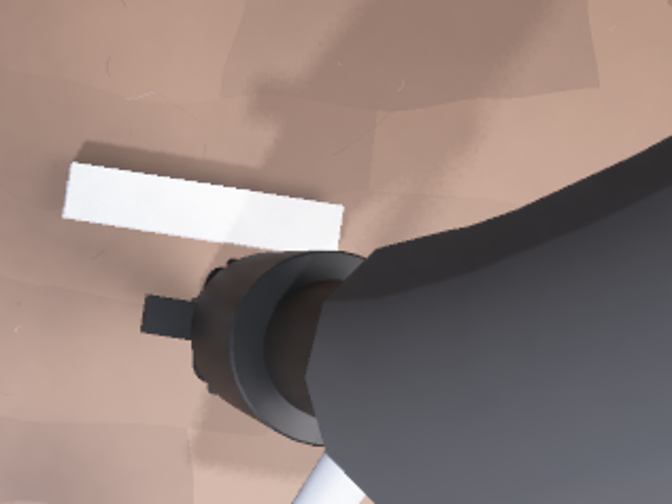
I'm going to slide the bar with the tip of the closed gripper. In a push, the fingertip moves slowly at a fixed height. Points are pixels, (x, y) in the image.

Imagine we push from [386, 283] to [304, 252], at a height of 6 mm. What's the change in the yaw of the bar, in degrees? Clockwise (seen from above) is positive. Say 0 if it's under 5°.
0

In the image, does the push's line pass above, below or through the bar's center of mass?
Through it

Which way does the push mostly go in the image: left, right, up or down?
left
